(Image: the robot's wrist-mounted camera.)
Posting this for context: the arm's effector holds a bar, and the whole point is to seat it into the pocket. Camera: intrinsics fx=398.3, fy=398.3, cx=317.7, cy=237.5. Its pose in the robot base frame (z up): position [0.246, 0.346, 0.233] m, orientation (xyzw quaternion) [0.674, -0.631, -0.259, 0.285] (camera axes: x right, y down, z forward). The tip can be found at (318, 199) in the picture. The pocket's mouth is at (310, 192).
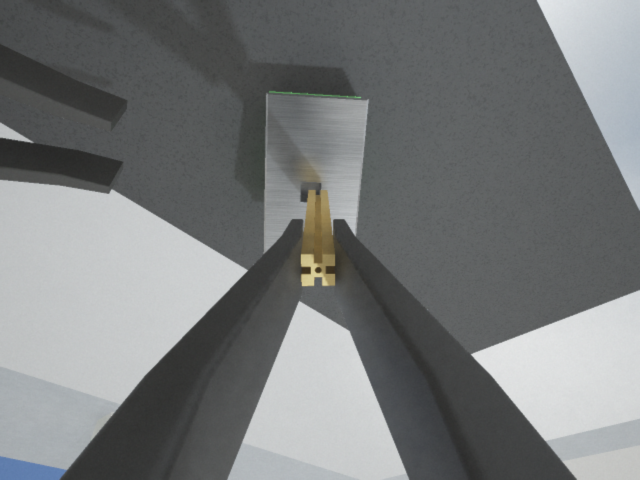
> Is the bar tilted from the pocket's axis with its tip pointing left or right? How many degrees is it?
Right, 2.3 degrees
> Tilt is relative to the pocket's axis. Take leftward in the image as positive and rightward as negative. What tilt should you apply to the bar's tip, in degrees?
2.3°
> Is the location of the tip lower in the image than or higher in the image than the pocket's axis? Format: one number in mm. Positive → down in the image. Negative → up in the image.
1.5
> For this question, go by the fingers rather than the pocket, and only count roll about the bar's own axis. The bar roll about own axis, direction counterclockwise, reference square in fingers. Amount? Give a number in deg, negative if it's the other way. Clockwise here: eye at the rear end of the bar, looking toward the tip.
0.8
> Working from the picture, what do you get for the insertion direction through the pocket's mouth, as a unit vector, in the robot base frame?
[-0.45, 0.00, -0.89]
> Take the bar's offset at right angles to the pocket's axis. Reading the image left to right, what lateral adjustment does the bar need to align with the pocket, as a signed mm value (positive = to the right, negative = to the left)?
-3.7 mm
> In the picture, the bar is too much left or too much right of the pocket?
Too much right
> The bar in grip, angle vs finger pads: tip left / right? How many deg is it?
0.0 degrees
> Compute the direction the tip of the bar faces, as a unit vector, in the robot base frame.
[-0.46, -0.04, -0.89]
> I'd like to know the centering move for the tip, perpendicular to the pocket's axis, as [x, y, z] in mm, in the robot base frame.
[1.1, 3.7, -0.6]
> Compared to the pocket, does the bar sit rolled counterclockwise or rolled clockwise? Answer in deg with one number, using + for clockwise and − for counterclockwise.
-4.1
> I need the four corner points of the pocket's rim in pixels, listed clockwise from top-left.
(301, 182), (321, 183), (320, 203), (300, 202)
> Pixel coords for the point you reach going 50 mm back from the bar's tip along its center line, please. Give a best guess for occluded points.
(318, 224)
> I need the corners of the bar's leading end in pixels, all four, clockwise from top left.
(308, 190), (327, 189), (327, 208), (309, 208)
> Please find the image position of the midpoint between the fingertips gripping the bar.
(318, 246)
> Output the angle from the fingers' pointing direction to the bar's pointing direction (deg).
0.0 degrees
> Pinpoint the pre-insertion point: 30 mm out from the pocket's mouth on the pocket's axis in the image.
(312, 205)
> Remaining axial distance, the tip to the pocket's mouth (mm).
Hard to tell when looking along the axis: about 1 to 25 mm. A look from the side would help.
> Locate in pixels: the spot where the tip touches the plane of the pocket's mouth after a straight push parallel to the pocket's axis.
(317, 195)
